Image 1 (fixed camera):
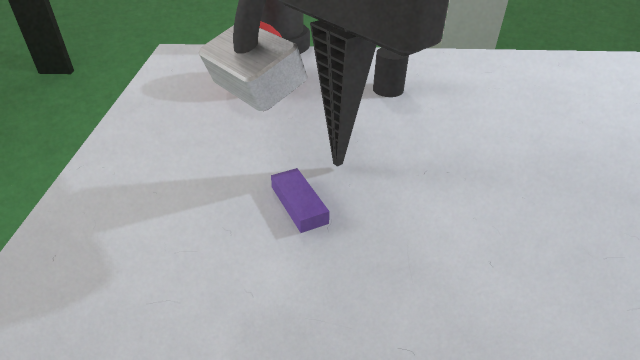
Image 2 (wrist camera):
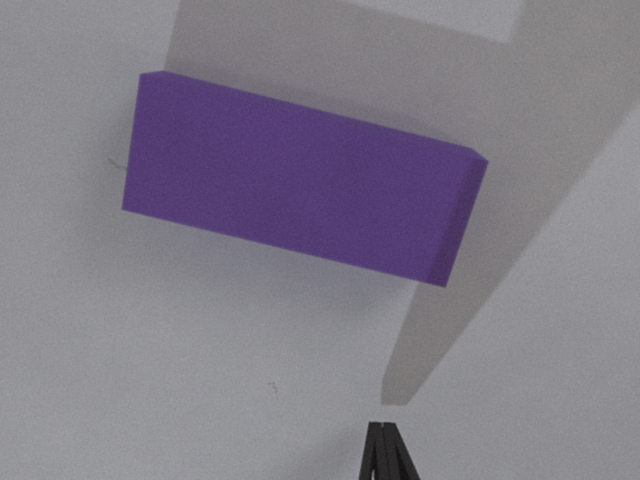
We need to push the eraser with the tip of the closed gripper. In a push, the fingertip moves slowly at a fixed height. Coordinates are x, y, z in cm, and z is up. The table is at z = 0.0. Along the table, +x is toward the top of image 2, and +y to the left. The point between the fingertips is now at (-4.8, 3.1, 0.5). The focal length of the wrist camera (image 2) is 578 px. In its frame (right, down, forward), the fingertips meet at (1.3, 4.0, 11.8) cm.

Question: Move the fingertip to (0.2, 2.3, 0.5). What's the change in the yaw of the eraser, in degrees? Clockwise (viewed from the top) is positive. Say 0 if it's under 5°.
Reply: -25

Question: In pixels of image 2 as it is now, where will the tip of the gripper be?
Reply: (437, 195)

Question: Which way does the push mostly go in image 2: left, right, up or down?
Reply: up

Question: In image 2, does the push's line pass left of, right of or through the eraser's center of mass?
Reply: Right of it
